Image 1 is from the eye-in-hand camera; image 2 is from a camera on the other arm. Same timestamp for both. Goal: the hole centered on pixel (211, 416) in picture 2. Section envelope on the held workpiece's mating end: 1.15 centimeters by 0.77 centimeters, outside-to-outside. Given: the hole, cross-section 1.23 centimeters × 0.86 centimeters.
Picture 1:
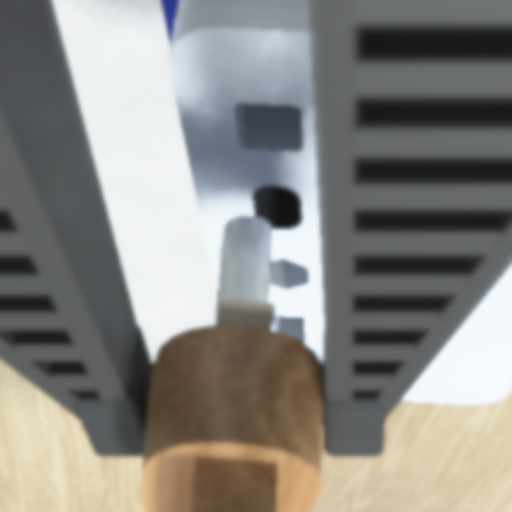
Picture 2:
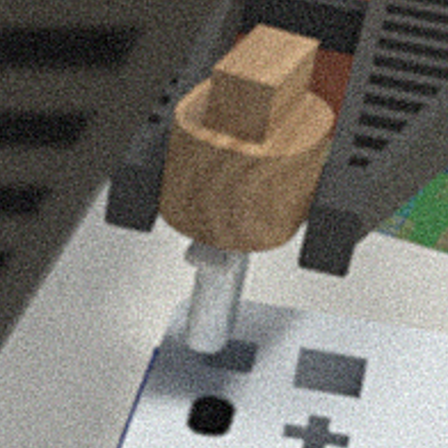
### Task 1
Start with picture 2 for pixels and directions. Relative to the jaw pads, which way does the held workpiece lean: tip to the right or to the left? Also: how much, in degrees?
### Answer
0°
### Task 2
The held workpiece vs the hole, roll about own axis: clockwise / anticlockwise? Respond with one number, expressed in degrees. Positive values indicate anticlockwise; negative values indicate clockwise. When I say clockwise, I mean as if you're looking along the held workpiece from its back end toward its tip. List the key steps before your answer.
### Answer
Across its tip, its midline runs from [189, 329] to [226, 342]
Matched to the hole, that would run from [188, 331] to [227, 340]
So it's rolled about 11° clockwise
Final answer: -11
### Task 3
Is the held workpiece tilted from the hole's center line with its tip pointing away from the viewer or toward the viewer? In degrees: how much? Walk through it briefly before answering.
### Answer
Tip at [208, 335]
50 mm back along its center line: [261, 81]
If it were straight, that would be at [236, 85]
The difference has a component of 6.8 px away from the viewer
At about 2.83 px/mm, that's 6.8 / 2.83 = 2.4 mm
Its back end leans asin(2.4 / 50) = 3° that way, so its tip points toward the viewer
Final answer: 3° toward
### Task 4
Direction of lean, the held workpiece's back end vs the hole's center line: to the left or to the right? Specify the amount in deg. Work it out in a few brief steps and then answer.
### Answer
Tip at [208, 335]
50 mm back along its center line: [261, 81]
If it were straight, that would be at [236, 85]
The difference has a component of 24.1 px to the right
At about 6.22 px/mm, that's 24.1 / 6.22 = 3.9 mm
Its back end leans asin(3.9 / 50) = 4° that way, so its tip points to the left
Final answer: 4° right
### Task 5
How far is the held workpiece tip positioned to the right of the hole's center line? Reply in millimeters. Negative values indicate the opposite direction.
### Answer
-2.3
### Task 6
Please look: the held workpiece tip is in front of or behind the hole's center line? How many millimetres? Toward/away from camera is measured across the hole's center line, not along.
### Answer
8.2 mm behind
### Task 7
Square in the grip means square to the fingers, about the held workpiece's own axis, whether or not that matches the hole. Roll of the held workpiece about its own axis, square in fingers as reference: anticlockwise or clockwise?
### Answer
Clockwise
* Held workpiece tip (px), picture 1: [246, 238]
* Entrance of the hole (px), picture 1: [277, 208]
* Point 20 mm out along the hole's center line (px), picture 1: [264, 308]
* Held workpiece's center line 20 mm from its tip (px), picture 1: [239, 344]
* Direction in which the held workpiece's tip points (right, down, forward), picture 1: [0.00, -0.86, 0.51]
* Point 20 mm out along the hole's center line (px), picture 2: [221, 328]
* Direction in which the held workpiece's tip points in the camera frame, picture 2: [-0.08, 0.78, 0.63]
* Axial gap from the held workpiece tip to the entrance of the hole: 12.2 mm
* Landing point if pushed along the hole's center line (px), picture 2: [202, 387]
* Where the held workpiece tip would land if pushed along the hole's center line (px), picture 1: [255, 177]
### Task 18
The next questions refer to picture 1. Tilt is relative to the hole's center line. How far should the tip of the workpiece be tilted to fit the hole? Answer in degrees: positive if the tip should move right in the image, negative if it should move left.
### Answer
+4°
